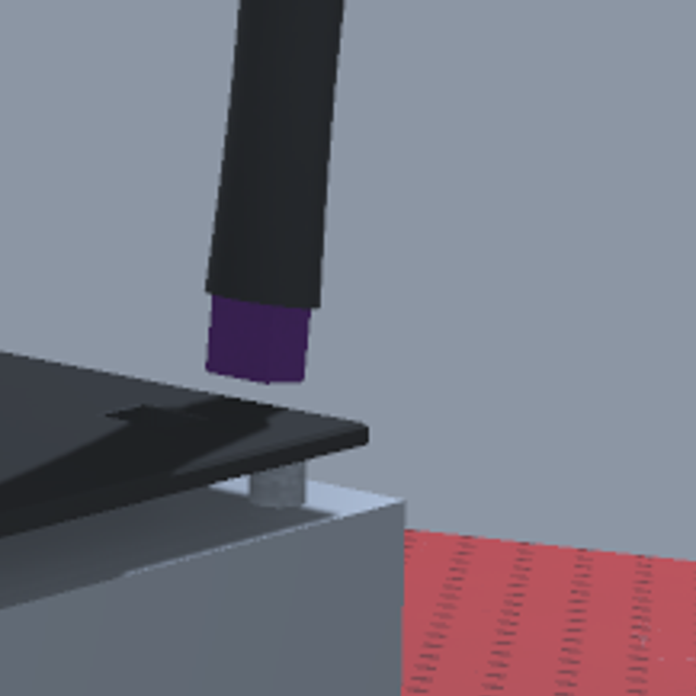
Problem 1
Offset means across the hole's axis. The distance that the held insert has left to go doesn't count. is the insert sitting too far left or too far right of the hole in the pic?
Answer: too far right
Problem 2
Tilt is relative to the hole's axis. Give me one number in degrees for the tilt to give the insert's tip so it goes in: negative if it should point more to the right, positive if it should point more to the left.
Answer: -5°
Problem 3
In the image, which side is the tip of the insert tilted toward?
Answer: Left
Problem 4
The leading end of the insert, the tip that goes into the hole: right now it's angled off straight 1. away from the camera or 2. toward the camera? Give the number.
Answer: 2
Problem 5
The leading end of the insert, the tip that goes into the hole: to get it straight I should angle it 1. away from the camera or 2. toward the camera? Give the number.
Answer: 1
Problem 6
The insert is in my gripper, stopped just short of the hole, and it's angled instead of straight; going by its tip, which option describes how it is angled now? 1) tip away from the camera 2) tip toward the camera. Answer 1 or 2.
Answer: 2
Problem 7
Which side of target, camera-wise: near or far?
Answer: Far.
